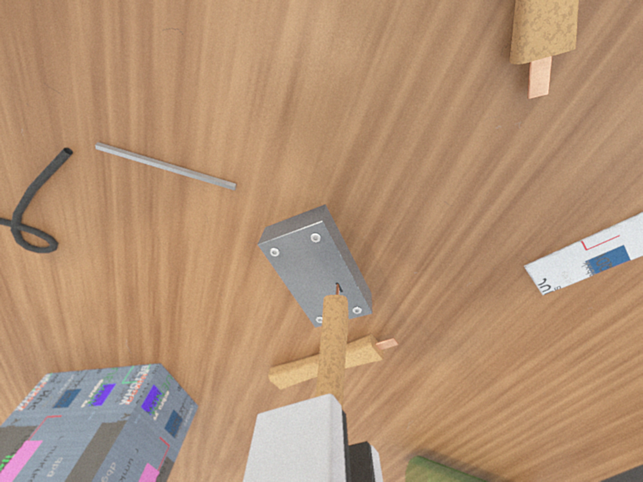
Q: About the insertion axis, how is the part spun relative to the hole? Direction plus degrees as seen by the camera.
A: CW 20.9°

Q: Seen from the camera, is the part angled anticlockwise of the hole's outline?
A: No

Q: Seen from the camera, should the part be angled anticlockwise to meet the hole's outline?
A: Yes

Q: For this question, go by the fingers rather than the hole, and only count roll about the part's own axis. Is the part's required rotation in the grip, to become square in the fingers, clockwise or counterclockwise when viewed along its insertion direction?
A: Counterclockwise

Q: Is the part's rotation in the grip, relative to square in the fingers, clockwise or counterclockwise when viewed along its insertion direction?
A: Clockwise

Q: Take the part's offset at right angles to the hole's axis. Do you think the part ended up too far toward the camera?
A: Yes

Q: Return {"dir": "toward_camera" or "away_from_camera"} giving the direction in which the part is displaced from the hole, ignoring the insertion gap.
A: {"dir": "toward_camera"}
